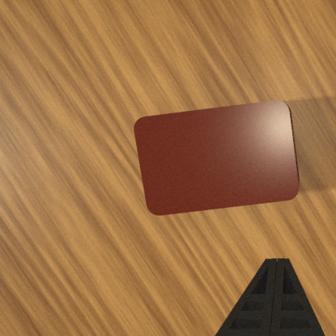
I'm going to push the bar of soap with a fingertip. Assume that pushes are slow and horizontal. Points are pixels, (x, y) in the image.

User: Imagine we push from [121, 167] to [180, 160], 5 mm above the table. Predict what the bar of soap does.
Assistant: It slides along with almost no turn.
